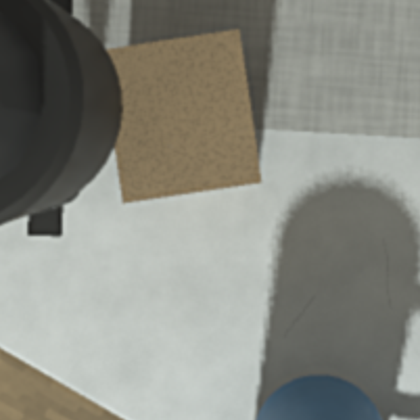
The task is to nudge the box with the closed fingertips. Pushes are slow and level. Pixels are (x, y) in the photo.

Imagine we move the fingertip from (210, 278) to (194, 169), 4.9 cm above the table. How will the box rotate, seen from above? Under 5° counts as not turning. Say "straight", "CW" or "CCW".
straight

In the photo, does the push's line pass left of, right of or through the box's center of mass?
Through it

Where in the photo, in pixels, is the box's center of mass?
(187, 118)

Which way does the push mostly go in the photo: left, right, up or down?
up
